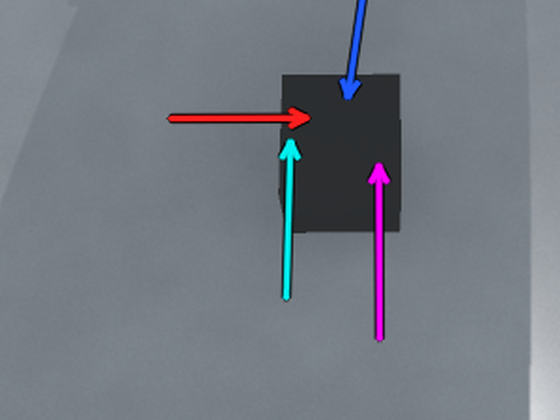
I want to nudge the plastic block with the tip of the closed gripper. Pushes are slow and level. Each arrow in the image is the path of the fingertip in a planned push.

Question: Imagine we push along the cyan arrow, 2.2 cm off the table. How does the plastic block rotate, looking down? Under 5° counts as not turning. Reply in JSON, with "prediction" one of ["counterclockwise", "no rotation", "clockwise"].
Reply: {"prediction": "clockwise"}
